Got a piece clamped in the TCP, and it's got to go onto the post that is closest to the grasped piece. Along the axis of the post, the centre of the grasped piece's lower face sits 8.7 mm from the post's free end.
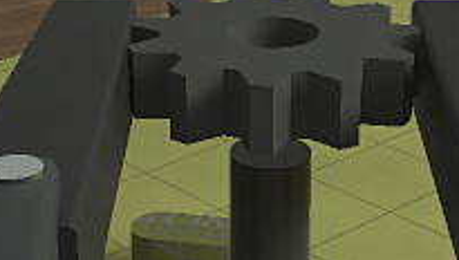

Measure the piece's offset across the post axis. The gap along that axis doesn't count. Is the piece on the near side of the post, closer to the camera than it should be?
Yes
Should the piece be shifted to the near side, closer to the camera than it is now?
No
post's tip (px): [270, 151]
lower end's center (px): [272, 95]
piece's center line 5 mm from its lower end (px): [273, 52]
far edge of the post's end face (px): [270, 134]
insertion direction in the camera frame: [0.00, 0.94, 0.35]
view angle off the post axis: 66°
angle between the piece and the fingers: 90°
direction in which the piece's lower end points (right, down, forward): [0.00, 0.94, 0.35]
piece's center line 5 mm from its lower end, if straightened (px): [273, 52]
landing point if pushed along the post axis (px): [272, 168]
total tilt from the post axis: 0°
